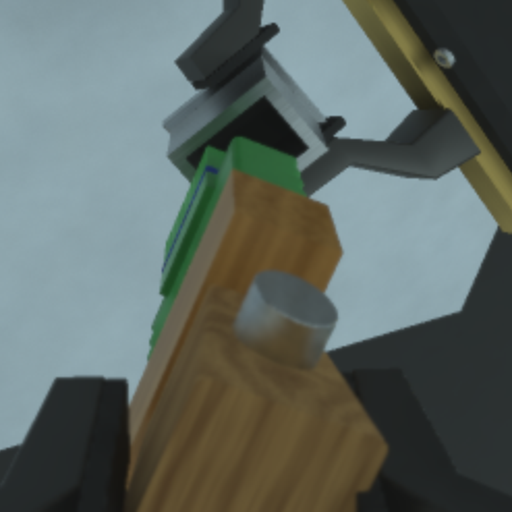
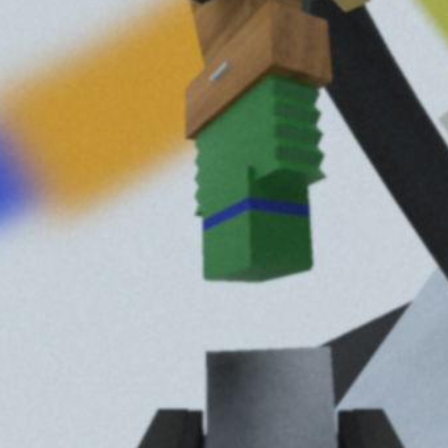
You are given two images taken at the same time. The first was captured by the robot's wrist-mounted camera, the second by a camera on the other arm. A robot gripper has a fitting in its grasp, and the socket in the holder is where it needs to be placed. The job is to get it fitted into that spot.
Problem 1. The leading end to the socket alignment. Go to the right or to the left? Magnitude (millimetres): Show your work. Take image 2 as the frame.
Leading end at [255, 275], socket at [263, 349]
Gap along the axis ≈ 14.1 mm
Pushed straight in, it lands at [258, 349]
Its miss has a component of 5.1 px to the left
Scale that way ≈ 5.37 px/mm
Offset = 5.1 / 5.37 = 0.9 mm
=> Right, 0.9 mm
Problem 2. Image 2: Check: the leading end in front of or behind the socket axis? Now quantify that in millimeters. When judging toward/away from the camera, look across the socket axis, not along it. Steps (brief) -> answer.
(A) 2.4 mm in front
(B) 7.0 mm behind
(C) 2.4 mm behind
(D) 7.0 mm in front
Image 2: leading end at [255, 275], socket at [263, 349]
Image 1: leading end at [222, 206], socket at [247, 153]
Let g be the gap along the axis, d the offset away from image 2's camera, and s the offset to the right in image 2
s ≈ -1.0 mm
In image 2 it looks 14.1 mm out along the axis: 1.0 g = 14.1
In image 1 it looks -5.5 mm across the axis (right is positive): -0.86 d - 0.51 s = -5.5
Solving: g = 14.1 mm, d = 7.0 mm
=> B
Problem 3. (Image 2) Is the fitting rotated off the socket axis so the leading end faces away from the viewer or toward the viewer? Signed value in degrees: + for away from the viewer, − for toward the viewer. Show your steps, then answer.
Leading end at [255, 275]
50 mm back along its center line: [248, 57]
If it were straight, that would be at [248, 57]
The difference has a component of 0.0 px away from the viewer
At about 2.34 px/mm, that's 0.0 / 2.34 = 0.0 mm
Its tail end leans asin(0.0 / 50) = 0° that way
=> 0
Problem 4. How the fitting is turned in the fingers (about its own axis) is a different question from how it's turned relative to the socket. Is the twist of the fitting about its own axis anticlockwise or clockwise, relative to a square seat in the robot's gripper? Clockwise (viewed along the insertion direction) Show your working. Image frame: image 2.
Across its leading end, its midline runs from [226, 274] to [283, 277]
Square in the fingers, that would run from [235, 272] to [274, 278]
So it's rolled about 23° clockwise
=> Clockwise
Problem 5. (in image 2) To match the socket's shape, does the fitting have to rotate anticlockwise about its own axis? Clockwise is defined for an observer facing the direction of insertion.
No
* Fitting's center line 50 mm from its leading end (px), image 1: [225, 374]
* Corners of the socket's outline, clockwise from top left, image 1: [185, 158], [264, 94], [309, 148], [231, 210]
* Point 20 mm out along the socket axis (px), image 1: [251, 193]
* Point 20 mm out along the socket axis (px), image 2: [259, 239]
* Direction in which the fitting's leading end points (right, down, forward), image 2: [0.04, 0.95, -0.30]
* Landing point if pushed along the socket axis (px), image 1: [222, 176]
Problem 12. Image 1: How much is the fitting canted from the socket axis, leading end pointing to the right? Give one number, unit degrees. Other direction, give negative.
0
